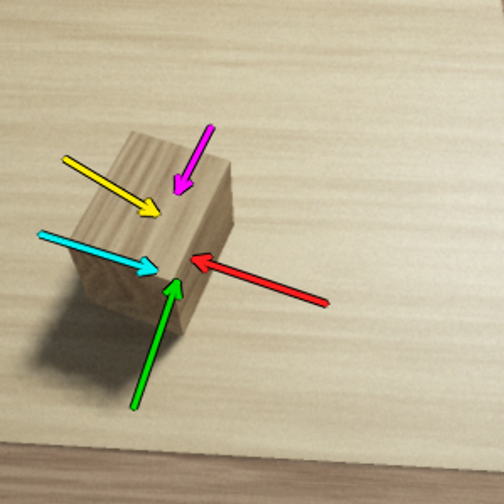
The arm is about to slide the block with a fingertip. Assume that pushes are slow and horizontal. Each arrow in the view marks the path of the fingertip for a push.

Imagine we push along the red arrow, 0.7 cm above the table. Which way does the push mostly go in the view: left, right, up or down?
left

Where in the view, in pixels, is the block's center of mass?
(157, 234)

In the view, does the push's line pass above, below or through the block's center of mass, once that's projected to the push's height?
Through it

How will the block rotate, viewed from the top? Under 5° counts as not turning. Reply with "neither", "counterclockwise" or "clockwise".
neither
